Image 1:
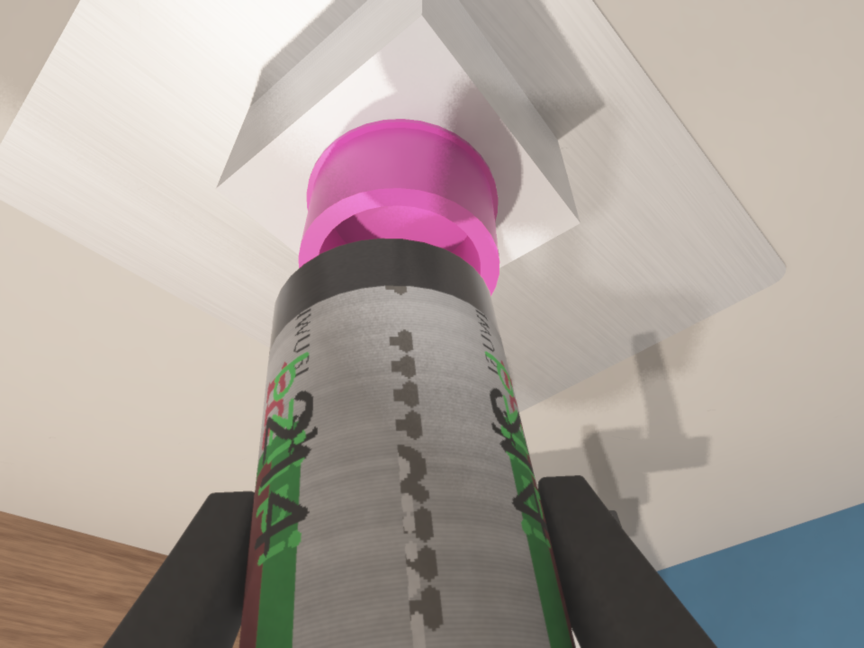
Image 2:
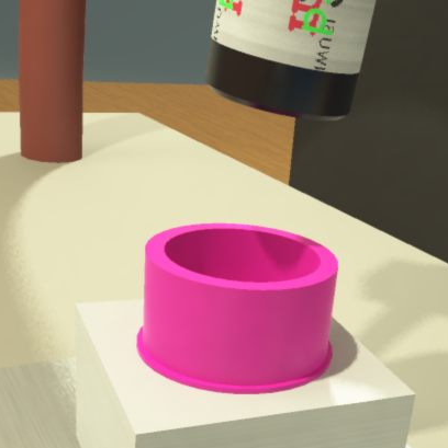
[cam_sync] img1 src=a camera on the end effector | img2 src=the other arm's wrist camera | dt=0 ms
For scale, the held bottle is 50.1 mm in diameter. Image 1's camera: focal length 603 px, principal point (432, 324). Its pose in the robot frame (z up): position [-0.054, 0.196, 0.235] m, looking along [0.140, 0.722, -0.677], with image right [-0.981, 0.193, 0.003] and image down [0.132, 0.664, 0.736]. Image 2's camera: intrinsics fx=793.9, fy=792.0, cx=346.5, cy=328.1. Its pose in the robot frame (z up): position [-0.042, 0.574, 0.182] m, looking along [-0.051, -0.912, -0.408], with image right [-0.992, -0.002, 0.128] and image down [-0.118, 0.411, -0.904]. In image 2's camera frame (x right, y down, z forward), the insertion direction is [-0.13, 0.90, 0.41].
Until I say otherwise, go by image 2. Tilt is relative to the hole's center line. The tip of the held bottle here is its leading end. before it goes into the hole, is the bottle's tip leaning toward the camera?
no

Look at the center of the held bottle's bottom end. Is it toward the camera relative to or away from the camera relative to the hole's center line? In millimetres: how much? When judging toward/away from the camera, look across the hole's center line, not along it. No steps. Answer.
Away, 27.7 mm
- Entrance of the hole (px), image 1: (399, 272)
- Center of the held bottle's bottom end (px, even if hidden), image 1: (384, 317)
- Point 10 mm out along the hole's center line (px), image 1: (398, 294)
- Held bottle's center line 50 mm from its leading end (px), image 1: (399, 522)
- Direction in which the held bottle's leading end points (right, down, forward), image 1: [-0.10, -0.73, 0.67]
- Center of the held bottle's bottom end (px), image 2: (277, 100)
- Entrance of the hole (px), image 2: (243, 253)
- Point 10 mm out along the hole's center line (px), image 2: (245, 224)
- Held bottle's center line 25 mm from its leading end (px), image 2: (292, 24)
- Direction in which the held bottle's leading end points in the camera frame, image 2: [-0.23, 0.88, 0.42]
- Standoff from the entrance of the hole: 46.5 mm
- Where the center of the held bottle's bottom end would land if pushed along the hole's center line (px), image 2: (265, 229)
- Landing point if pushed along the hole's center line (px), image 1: (392, 198)

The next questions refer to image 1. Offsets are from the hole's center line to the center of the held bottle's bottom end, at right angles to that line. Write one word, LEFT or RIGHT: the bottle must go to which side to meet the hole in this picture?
RIGHT

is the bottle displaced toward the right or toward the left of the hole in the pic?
toward the left
